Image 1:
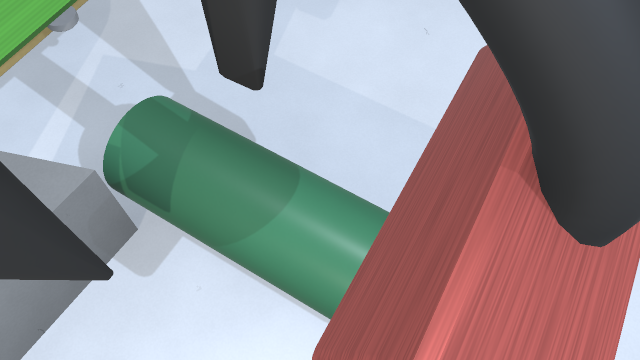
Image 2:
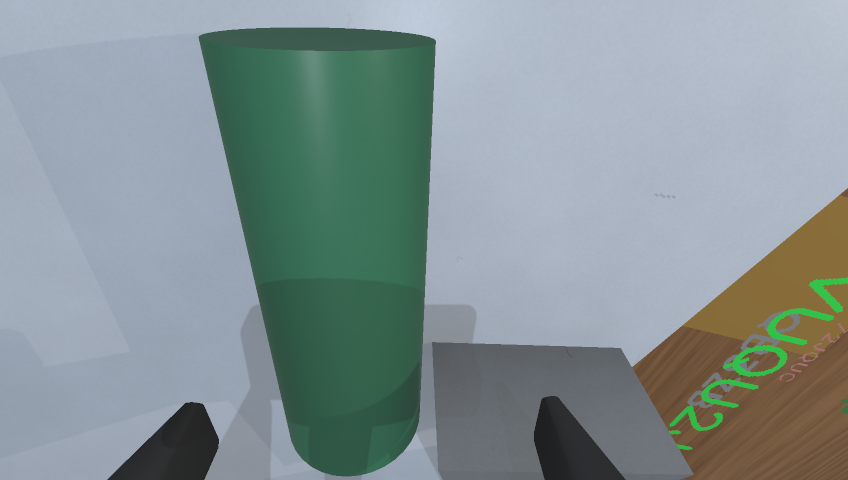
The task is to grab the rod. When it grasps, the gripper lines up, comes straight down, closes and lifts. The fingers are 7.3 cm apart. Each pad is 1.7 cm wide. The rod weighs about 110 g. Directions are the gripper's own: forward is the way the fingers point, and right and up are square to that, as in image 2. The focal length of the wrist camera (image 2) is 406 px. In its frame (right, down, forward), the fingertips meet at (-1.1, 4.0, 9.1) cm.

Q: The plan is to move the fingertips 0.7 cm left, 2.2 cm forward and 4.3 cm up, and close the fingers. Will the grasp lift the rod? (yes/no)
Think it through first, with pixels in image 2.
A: Open fingertips: (164, 206) and (505, 203)
Their height above the table: 2.0 cm
Way in: clear.
The fingers overlap it by 1.9 cm from their tips.
Width at the pads: 3.9 cm
Once gripped, the pads press on it about 5° from head-on.
Weight: about 110 g
Center of mass: (344, 275), 1.9 cm horizontally from the middle of where it's gripped
The pads can hold that.
Answer: yes
